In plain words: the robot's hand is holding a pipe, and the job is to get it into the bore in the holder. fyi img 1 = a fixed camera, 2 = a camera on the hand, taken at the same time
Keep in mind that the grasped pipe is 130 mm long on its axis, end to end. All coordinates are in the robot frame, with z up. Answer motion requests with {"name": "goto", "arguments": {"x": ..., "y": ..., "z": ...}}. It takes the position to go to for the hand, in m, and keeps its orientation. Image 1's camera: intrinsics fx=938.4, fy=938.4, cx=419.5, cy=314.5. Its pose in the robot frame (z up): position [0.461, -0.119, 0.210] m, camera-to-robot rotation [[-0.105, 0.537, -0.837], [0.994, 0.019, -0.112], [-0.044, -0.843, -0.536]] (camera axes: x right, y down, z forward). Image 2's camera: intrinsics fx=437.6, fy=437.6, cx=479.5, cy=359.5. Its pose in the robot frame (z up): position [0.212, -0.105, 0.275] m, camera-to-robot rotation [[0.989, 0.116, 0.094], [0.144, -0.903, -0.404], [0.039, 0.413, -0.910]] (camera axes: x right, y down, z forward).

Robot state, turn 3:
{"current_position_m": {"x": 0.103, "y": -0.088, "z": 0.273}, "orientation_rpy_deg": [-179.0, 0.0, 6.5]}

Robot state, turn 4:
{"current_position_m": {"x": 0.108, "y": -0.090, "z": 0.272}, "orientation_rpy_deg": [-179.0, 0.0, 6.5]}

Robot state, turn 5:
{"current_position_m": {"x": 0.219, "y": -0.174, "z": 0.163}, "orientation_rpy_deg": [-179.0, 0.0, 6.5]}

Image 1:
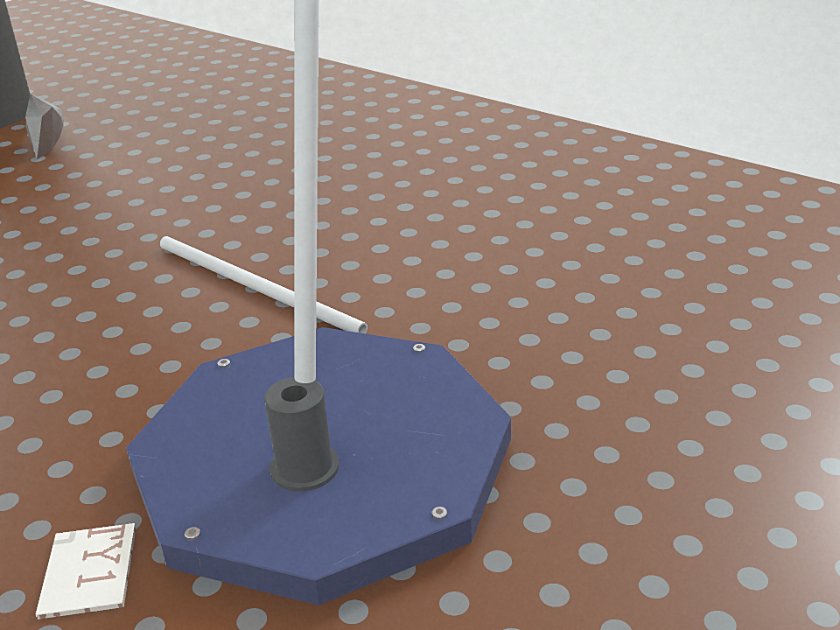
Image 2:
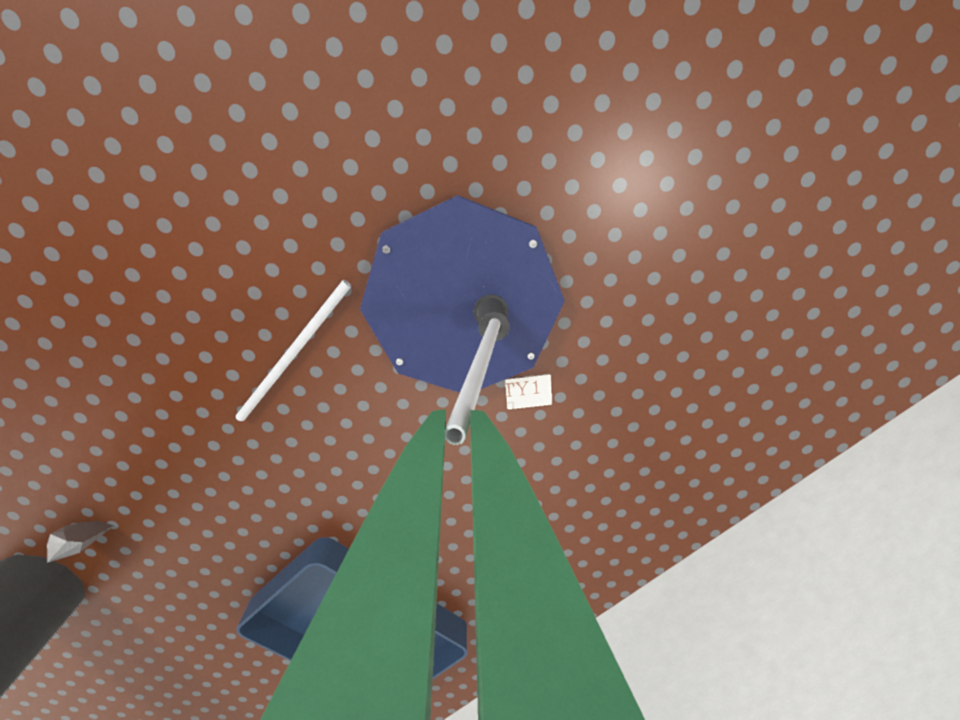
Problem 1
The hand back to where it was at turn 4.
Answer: {"name": "goto", "arguments": {"x": 0.108, "y": -0.090, "z": 0.272}}

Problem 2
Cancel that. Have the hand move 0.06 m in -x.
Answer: {"name": "goto", "arguments": {"x": 0.159, "y": -0.174, "z": 0.163}}
